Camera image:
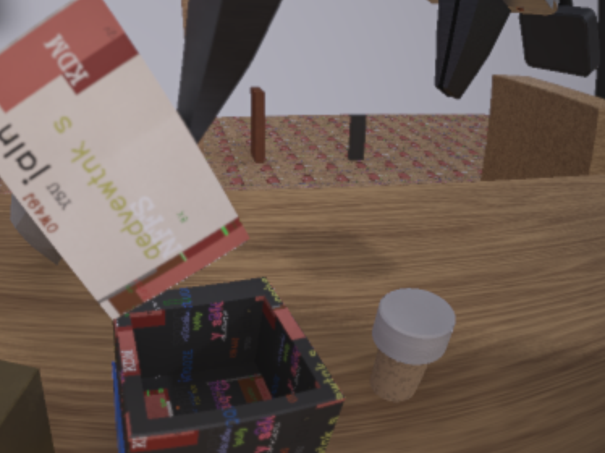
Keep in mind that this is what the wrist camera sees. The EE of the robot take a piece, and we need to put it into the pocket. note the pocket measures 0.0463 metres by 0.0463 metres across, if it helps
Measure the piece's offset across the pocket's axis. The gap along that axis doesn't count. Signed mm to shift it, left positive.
-15.2 mm
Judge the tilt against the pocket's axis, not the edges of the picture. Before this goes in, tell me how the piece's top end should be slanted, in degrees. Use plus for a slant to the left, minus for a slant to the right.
-28°
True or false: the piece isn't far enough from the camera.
False
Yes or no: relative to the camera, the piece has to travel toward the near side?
Yes
